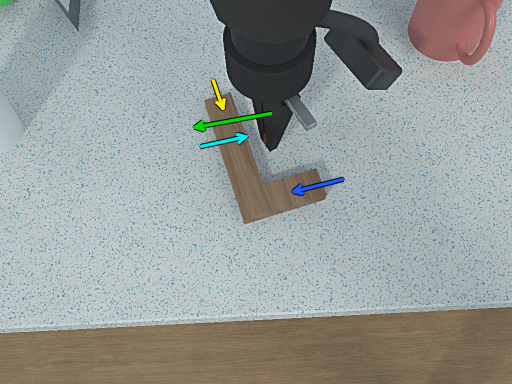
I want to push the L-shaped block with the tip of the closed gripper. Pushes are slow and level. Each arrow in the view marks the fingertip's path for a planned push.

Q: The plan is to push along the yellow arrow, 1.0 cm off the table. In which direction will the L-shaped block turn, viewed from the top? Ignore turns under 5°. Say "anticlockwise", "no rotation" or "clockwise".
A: no rotation
